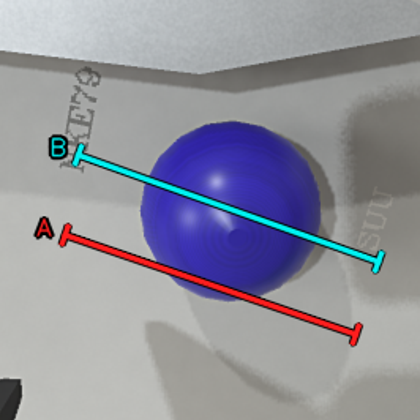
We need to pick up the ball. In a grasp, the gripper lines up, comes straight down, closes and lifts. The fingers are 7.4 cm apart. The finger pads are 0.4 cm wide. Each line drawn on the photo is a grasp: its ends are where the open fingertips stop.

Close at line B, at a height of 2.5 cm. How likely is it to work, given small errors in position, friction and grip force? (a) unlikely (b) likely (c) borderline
b
